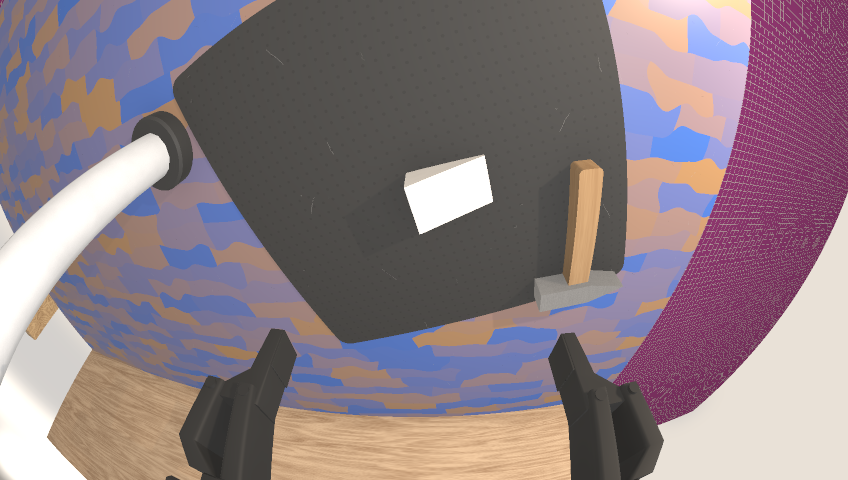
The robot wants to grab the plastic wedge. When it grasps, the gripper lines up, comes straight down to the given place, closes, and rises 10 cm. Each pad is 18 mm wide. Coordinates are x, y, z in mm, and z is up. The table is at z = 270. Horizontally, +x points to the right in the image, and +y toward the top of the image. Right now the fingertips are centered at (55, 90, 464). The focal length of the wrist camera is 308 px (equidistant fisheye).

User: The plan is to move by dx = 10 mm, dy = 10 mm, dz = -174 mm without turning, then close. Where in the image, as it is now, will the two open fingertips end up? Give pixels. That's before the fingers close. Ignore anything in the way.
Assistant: (371, 161) and (500, 164)

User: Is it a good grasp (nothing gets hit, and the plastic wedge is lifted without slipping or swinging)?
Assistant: No

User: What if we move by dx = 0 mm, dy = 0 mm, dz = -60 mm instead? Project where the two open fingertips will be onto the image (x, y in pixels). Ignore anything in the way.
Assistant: (324, 255) and (522, 257)

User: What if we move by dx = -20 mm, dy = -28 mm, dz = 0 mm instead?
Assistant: (272, 371) and (496, 382)

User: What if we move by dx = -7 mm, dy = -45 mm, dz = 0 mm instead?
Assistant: (307, 391) and (515, 396)

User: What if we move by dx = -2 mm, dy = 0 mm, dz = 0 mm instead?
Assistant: (287, 342) and (550, 346)
